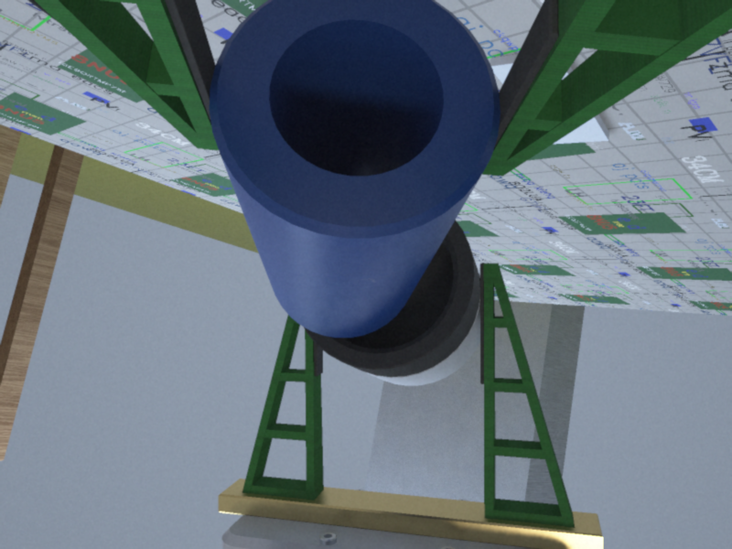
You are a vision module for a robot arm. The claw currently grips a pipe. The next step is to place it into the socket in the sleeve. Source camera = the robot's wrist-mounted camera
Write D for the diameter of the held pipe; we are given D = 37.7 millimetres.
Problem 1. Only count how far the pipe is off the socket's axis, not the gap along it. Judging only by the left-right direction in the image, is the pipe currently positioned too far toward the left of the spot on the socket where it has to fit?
Yes
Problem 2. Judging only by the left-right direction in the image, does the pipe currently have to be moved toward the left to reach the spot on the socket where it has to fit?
No
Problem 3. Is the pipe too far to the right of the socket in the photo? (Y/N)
N
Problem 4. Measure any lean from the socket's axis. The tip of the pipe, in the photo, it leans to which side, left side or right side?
left
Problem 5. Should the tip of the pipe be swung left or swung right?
It should be swung right.
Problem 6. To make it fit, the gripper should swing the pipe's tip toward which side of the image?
Right
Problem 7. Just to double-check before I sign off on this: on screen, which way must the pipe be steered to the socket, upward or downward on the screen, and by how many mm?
Downward, 1.4 mm
